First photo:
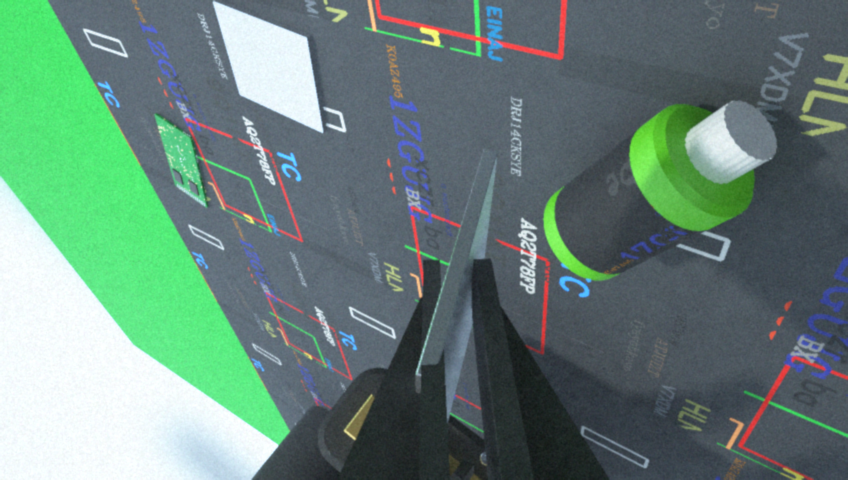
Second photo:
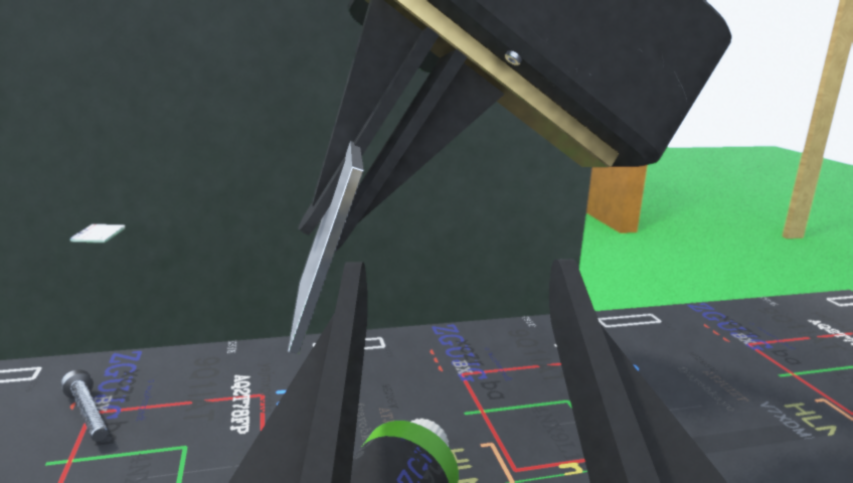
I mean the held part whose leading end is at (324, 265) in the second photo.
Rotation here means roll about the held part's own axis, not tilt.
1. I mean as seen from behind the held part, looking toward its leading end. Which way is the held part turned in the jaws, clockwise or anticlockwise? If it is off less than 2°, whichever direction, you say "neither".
clockwise

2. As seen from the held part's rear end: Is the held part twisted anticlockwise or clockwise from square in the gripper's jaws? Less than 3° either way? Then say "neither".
clockwise

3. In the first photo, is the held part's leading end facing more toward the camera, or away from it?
away

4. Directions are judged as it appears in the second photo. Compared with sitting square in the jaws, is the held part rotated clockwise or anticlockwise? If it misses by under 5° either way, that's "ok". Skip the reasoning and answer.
anticlockwise

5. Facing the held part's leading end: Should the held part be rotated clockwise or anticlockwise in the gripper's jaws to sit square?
clockwise
